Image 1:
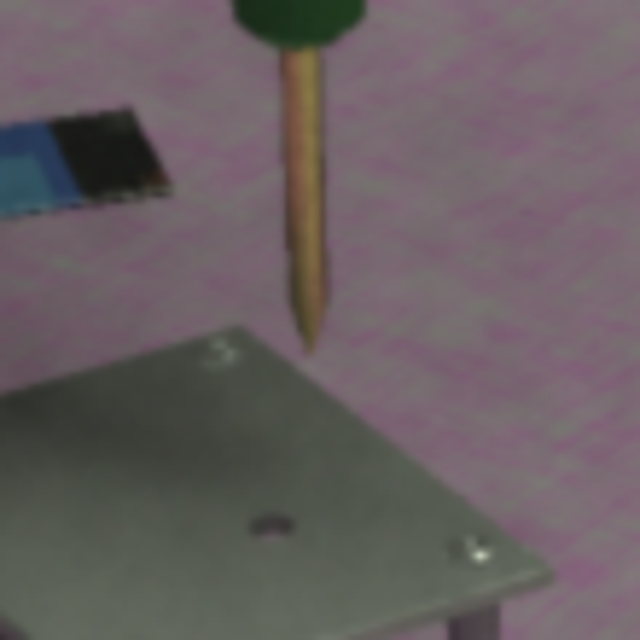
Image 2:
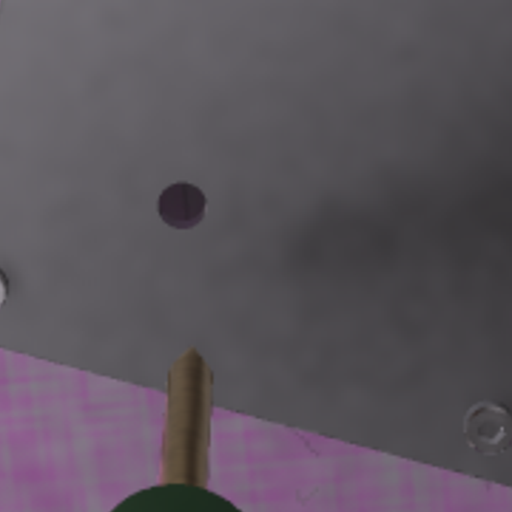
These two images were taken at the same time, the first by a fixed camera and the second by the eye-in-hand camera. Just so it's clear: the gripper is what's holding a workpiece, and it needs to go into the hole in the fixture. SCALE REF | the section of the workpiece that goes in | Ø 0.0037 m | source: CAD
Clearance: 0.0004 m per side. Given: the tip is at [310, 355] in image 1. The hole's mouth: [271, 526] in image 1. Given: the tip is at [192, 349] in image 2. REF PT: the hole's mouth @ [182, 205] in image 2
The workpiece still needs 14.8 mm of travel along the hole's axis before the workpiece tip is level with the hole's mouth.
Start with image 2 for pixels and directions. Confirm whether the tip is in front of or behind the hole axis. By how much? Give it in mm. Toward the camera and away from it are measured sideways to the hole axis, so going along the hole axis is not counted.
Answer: 6.8 mm behind

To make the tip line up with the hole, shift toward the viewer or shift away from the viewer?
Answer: toward

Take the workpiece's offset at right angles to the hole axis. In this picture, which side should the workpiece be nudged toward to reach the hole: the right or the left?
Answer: It should be nudged toward the left.

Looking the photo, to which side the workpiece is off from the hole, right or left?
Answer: Right

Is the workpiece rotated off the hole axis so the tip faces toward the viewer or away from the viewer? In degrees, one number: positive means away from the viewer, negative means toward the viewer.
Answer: 1
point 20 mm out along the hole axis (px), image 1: [261, 332]
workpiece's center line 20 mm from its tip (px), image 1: [304, 160]
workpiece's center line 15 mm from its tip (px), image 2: [186, 431]
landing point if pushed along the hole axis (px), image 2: [191, 277]
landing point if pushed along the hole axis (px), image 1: [316, 496]
